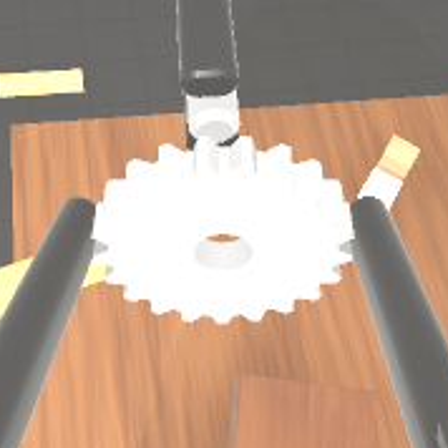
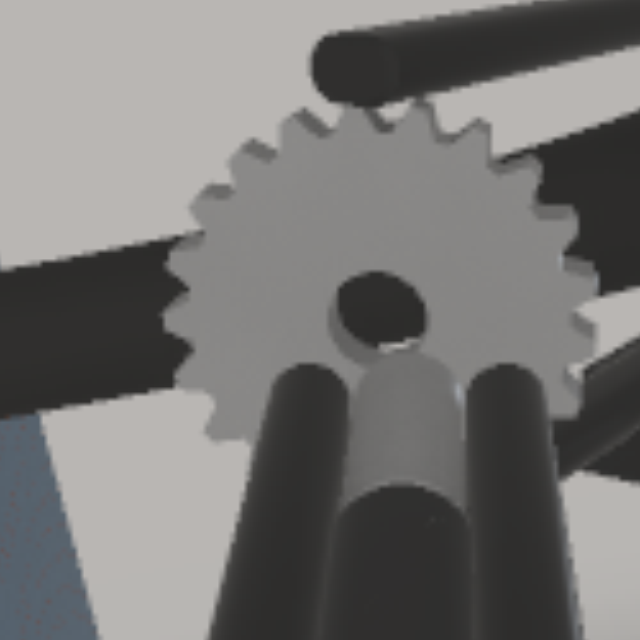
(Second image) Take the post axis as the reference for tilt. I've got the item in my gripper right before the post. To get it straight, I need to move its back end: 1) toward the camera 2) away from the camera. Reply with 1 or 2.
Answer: 1
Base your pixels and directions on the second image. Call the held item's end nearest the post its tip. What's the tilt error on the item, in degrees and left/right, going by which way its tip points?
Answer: 6° left
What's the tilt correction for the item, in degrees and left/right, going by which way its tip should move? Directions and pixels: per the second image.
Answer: 6° right
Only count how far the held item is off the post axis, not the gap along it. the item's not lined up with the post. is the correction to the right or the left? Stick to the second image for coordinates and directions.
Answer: to the right
